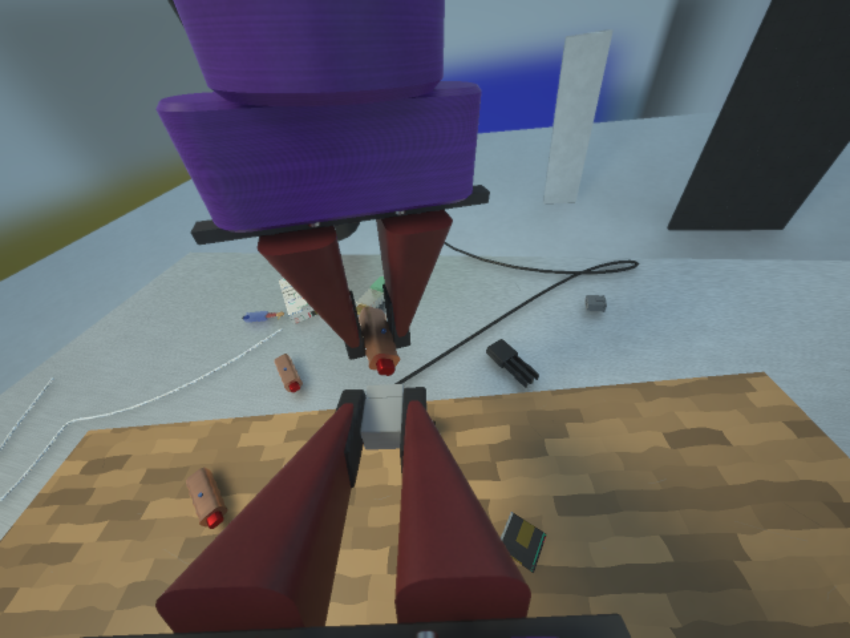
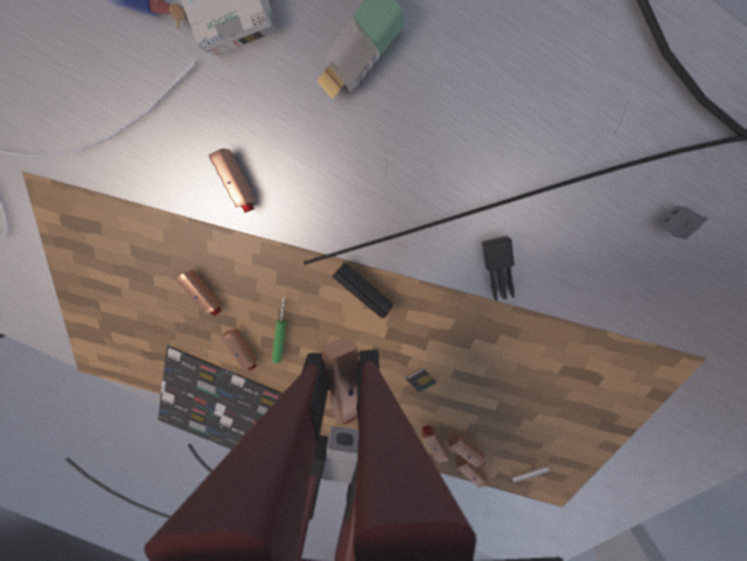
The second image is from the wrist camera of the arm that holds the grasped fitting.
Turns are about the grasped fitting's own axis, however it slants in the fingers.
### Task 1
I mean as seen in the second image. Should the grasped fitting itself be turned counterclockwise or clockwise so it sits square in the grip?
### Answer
Clockwise
